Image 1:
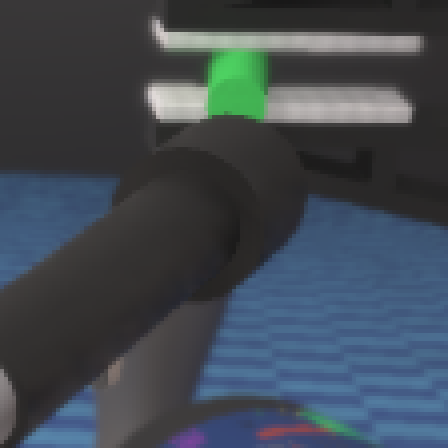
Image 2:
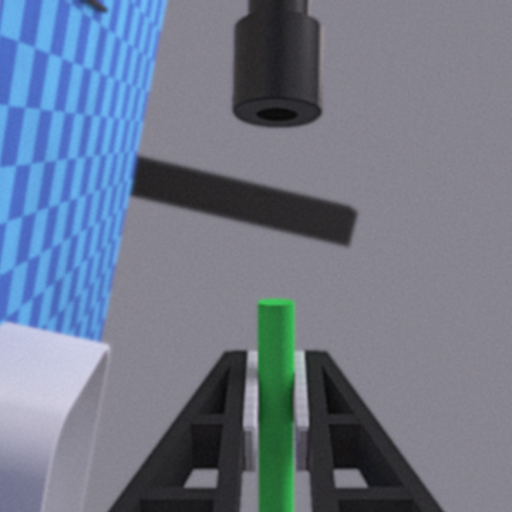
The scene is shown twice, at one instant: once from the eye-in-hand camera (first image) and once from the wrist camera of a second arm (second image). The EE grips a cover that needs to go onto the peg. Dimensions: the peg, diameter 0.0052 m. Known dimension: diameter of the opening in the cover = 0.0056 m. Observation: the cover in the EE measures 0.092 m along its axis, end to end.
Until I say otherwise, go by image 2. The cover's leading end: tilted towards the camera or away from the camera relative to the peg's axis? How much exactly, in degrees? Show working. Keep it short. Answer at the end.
If it were straight, the cover would be seen about 92° from end-on
It's seen about 109° from end-on
Its back end leans 109 - 92 = 17° away from the camera, so its leading end points towards the camera
=> 17 degrees towards

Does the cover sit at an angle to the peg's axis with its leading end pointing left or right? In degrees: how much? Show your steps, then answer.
Leading end at (277, 114)
10 mm back along its center line: (278, 41)
If it were straight, that would be at (277, 35)
The difference has a component of 1.3 px right
At about 7.53 px/mm, that's 1.3 / 7.53 = 0.2 mm
Its back end leans asin(0.2 / 10) = 1° that way, so its leading end points left
=> 1 degree left

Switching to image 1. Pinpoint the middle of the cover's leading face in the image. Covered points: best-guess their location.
(233, 188)

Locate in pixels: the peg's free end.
(236, 106)

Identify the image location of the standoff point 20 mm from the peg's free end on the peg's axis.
(232, 170)

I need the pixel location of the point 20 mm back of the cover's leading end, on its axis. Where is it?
(147, 256)

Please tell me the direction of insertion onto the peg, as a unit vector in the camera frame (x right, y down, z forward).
[0.19, -0.40, 0.90]

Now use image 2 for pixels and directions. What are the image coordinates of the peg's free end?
(275, 301)

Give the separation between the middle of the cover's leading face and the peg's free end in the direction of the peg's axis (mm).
25.5

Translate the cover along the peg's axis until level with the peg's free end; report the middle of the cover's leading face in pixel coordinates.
(277, 301)

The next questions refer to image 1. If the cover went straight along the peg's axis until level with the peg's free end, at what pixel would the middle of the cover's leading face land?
(237, 104)
